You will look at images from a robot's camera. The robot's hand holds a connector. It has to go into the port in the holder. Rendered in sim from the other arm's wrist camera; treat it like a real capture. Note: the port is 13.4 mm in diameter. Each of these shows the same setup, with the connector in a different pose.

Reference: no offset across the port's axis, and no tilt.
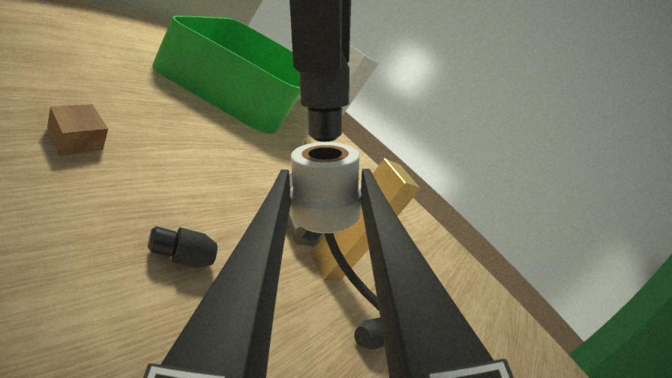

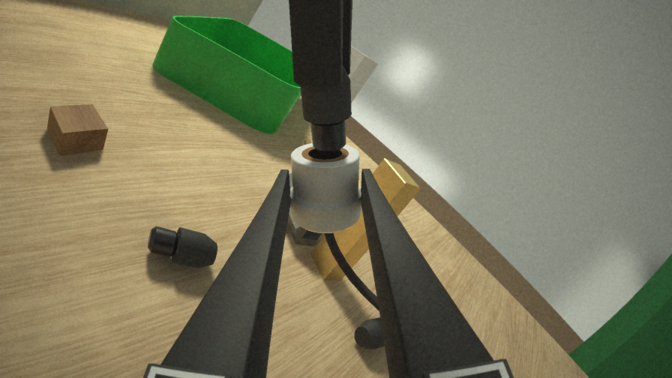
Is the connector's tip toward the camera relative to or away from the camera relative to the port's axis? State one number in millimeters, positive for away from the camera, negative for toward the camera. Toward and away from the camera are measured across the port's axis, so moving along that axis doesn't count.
+0.4
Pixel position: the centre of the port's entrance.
[325, 153]
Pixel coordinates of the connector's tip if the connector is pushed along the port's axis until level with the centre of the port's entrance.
[329, 152]
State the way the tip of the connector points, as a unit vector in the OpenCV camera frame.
[0.05, 0.82, 0.57]

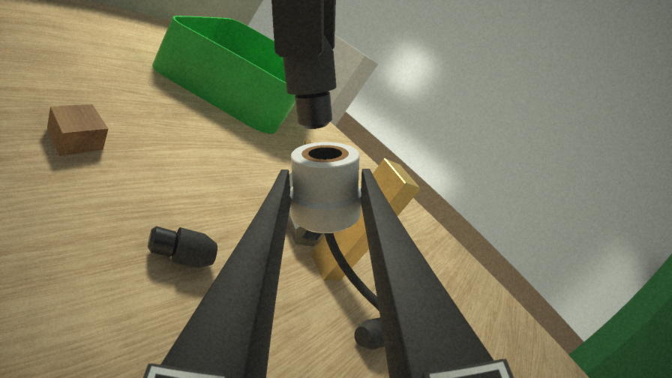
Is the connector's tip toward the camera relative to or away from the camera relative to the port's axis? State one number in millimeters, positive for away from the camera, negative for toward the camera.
-1.2
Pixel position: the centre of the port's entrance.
[325, 153]
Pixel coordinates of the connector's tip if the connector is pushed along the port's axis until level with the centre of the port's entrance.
[316, 154]
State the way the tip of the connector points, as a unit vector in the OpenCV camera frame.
[0.08, 0.88, 0.47]

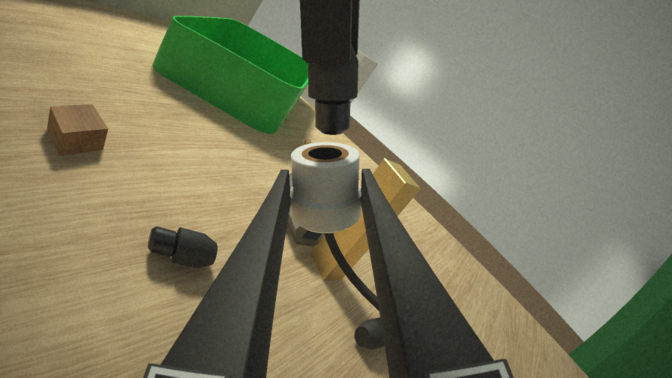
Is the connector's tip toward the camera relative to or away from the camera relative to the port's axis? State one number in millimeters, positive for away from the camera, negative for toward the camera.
-0.7
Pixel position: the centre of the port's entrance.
[325, 153]
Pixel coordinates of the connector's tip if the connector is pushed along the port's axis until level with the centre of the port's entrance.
[332, 153]
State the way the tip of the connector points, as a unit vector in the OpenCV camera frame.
[-0.01, 0.88, 0.48]

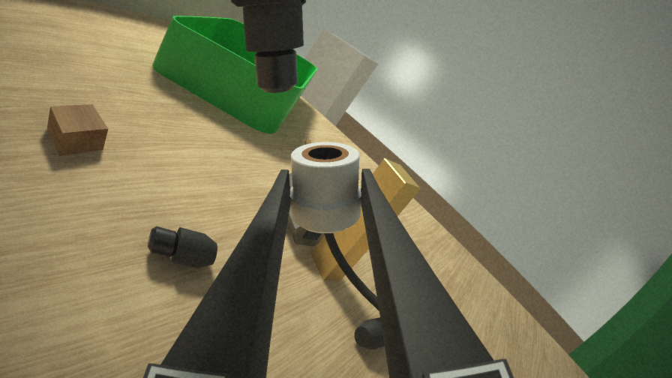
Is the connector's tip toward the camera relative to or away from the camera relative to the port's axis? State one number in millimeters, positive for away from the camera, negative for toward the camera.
-13.8
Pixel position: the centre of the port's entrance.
[325, 153]
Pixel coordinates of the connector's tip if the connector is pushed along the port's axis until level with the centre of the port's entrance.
[282, 169]
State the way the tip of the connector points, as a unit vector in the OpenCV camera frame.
[0.01, 0.84, 0.54]
